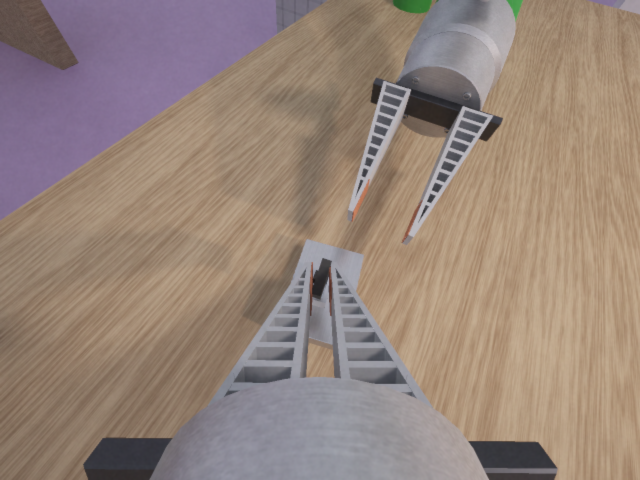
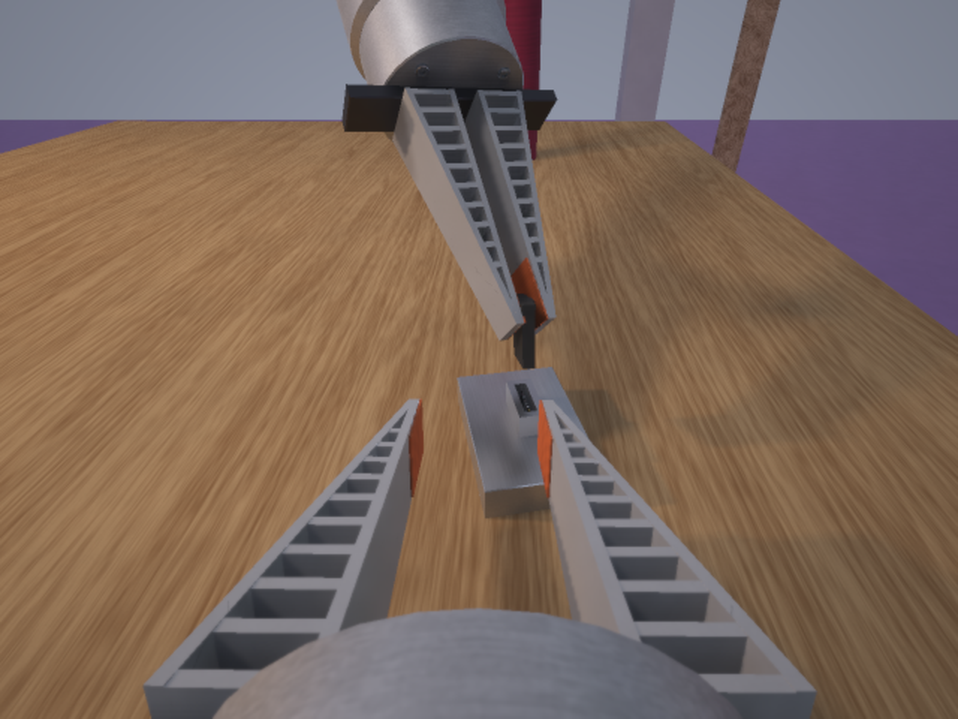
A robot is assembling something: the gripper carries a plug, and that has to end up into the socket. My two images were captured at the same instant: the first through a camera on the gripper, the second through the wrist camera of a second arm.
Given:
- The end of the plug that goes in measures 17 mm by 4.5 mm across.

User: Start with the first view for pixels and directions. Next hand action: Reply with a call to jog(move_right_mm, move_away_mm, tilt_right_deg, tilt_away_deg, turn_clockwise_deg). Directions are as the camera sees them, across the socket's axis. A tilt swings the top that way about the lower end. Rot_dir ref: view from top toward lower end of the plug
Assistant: jog(0.8, 5.6, 2, 15, -2)
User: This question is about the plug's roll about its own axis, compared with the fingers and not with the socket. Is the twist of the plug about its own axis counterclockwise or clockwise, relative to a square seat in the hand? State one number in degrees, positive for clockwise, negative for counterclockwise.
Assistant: 17.9
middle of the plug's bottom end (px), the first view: (321, 284)
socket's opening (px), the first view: (322, 284)
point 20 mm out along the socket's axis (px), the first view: (325, 270)
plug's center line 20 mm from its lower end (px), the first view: (321, 278)
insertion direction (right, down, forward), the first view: [-0.08, 0.52, 0.85]
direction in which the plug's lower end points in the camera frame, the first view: [0.00, 0.30, 0.95]
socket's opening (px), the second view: (525, 397)
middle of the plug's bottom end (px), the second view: (524, 361)
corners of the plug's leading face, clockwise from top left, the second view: (513, 354), (525, 353), (535, 368), (522, 369)
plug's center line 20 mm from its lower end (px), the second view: (523, 309)
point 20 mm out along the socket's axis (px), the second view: (527, 353)
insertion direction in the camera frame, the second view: [0.01, 0.83, 0.56]
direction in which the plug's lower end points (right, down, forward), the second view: [0.04, 0.94, 0.33]
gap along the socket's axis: 12.6 mm
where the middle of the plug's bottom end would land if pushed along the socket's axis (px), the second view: (522, 388)
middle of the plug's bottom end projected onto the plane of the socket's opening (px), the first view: (319, 292)
